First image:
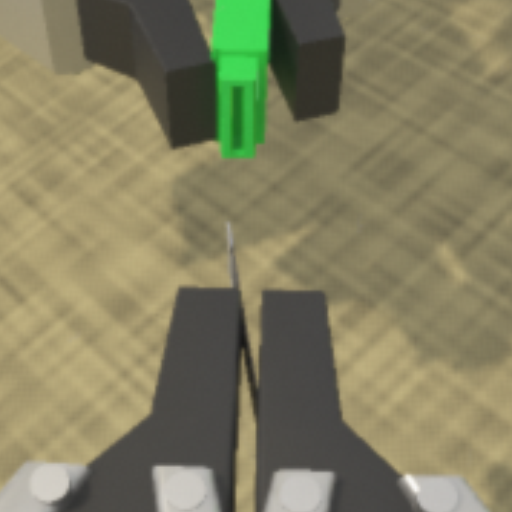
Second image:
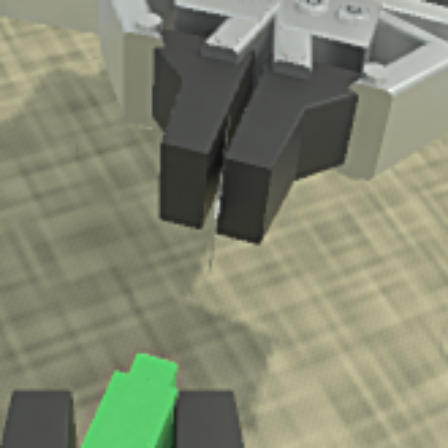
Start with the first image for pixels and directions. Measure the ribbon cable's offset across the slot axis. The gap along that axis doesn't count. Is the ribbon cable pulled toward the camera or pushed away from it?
pulled
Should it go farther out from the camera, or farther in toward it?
Farther out from the camera, 3 mm.
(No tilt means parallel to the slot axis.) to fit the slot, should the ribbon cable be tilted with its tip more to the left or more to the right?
right
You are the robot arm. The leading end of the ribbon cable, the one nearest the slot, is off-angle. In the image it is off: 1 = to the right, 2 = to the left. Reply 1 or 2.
2
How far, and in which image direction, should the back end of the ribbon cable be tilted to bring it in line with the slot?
10.7° to the left
